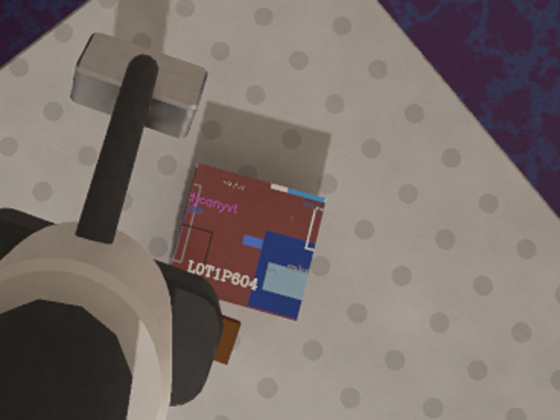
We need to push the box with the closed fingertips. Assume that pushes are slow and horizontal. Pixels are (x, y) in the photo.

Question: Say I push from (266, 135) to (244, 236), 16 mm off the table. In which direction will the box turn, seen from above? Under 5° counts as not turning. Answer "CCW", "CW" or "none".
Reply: none
